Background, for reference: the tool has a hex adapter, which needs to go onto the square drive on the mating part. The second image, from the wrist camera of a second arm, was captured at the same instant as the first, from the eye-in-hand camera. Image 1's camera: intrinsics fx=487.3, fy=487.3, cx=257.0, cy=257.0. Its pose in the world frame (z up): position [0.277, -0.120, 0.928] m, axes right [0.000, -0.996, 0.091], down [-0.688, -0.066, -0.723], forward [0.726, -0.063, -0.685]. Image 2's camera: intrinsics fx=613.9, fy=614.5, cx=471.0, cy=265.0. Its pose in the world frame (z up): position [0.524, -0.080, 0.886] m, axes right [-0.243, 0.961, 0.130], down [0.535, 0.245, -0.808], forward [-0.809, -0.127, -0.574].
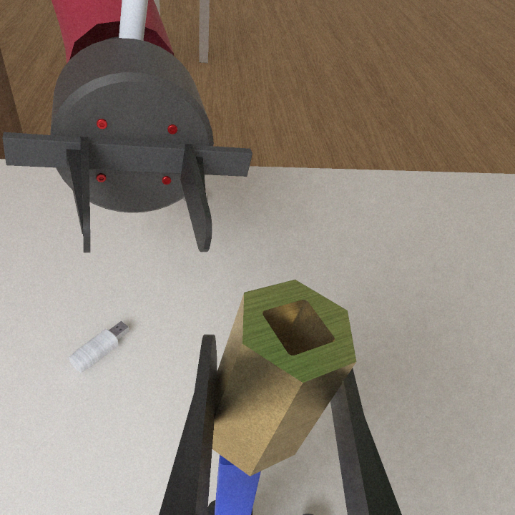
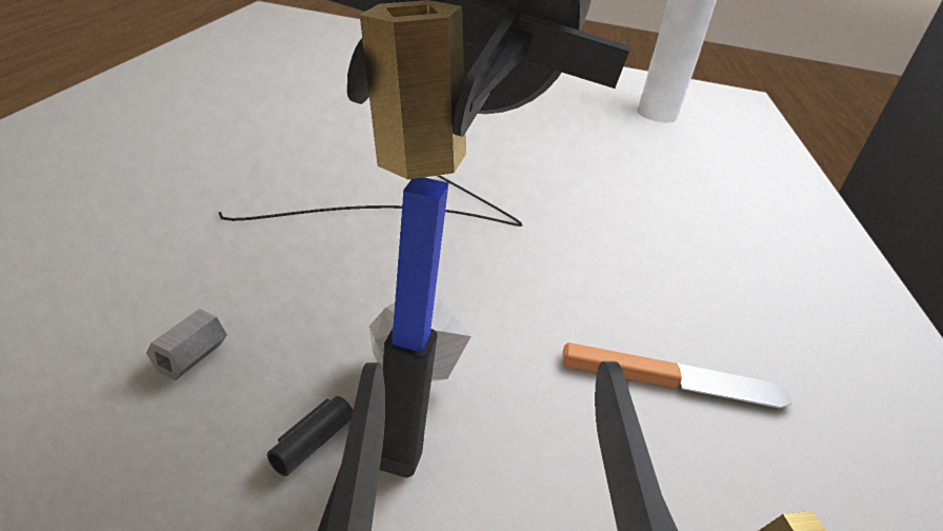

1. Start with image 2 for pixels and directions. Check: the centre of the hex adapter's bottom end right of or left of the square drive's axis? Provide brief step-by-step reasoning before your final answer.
Bottom at (422,160), square drive at (426,186)
Gap along the axis ≈ 9.9 mm
Pushed straight on, it lands at (420,187)
Its miss has a component of 6.3 px left
Scale that way ≈ 2.96 px/mm
Offset = 6.3 / 2.96 = 2.1 mm
Answer: left

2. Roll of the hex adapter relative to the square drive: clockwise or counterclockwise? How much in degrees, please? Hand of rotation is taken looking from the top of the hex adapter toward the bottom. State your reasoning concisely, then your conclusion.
Across its bottom, its midline runs from (380,166) to (463,154)
Matched to the square drive, that would run from (382,157) to (463,164)
So it's rolled about 30° counterclockwise
Answer: 30 degrees counterclockwise

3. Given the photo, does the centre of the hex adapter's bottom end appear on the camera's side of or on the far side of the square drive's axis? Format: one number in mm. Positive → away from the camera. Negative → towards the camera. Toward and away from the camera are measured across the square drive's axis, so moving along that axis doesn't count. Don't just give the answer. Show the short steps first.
Image 2: bottom at (422,160), square drive at (426,186)
Image 1: bottom at (250,424), square drive at (241,444)
Let g be the gap along the axis, d the offset away from image 2's camera, and s the offset to the right in image 2
s ≈ -2.1 mm
In image 2 it looks 8.4 mm out along the axis: 0.88 g + 0.48 d = 8.4
In image 1 it looks 5.6 mm out along the axis: 0.43 g - 0.83 d - 0.34 s = 5.6
Solving: g = 9.9 mm, d = -0.7 mm
Answer: -0.7

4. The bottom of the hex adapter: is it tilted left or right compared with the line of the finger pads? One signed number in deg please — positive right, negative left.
14

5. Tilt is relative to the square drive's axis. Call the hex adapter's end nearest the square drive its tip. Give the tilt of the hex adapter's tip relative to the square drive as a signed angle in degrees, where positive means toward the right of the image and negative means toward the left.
+9°

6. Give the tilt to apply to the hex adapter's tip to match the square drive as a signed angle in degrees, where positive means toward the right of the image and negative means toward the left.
-9°

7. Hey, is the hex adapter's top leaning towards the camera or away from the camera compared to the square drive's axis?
away
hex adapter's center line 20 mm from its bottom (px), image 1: (268,388)
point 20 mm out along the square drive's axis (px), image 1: (246,411)
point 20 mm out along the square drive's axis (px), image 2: (432,131)
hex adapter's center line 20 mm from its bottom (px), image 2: (418,100)
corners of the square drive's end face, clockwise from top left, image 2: (414,174), (449,183), (439,199), (402,190)
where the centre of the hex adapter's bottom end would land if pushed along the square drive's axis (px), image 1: (247,440)
